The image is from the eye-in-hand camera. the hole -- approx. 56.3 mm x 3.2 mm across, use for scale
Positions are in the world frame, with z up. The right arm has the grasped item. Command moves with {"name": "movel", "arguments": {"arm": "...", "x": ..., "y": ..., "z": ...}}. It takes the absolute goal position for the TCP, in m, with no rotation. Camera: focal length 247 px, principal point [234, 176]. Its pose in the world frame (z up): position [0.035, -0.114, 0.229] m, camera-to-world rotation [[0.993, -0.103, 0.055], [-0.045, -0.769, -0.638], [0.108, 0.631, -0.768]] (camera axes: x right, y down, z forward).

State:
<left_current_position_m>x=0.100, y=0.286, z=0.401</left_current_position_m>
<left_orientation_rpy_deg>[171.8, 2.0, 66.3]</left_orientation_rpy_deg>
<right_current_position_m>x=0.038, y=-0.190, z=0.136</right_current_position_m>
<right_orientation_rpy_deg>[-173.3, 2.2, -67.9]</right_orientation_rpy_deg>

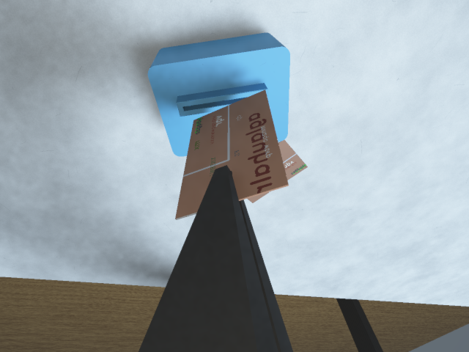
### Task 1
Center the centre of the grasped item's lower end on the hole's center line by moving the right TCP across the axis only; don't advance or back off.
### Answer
{"name": "movel", "arguments": {"arm": "right", "x": 0.035, "y": -0.190, "z": 0.136}}

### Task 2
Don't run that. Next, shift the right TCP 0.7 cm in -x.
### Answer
{"name": "movel", "arguments": {"arm": "right", "x": 0.031, "y": -0.190, "z": 0.136}}
